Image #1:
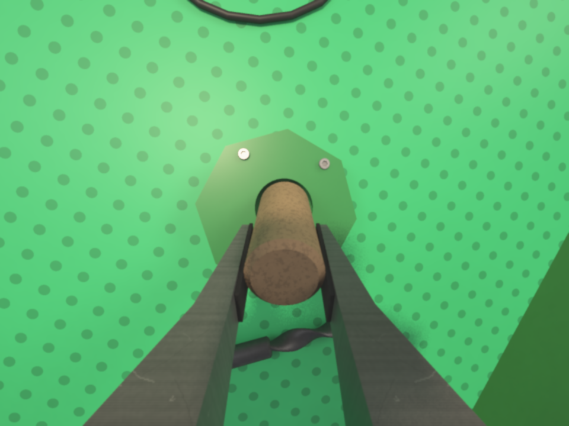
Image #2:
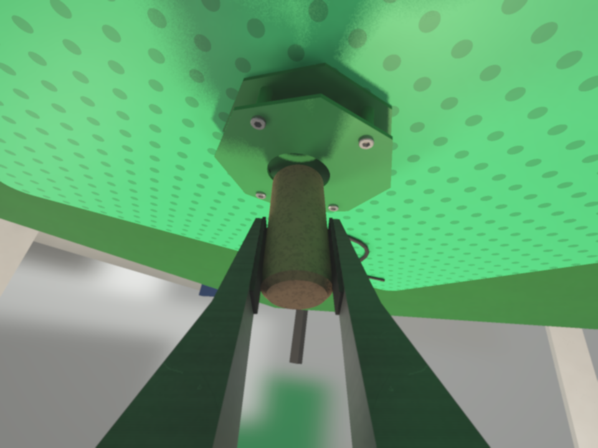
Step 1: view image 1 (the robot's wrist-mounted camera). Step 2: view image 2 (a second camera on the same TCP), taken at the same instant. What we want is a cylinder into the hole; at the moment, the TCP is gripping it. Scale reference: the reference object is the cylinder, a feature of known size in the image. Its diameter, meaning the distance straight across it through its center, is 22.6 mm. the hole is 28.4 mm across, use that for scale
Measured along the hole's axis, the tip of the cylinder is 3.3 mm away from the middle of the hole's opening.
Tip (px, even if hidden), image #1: (284, 203)
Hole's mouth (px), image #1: (284, 207)
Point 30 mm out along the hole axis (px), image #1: (294, 213)
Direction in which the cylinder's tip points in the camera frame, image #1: [0.00, -0.40, 0.92]
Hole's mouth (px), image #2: (298, 174)
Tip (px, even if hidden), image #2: (298, 183)
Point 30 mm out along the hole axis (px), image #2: (288, 235)
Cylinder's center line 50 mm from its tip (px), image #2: (296, 280)
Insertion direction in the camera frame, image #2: [0.13, -0.90, 0.41]
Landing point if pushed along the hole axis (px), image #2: (298, 177)
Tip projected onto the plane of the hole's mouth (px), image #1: (283, 203)

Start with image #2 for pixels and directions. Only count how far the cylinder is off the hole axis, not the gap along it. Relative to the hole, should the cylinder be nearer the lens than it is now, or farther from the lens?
Nearer

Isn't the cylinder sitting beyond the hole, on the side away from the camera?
Yes

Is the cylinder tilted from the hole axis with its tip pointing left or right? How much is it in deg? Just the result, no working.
Left, 5.1 degrees

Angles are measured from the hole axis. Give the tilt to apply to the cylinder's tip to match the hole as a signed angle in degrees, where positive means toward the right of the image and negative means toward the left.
+5.1°

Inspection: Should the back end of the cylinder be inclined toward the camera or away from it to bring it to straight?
The back end should be inclined 19.0° away from the camera.

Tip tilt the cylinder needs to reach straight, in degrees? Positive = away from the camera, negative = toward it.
-19.0°
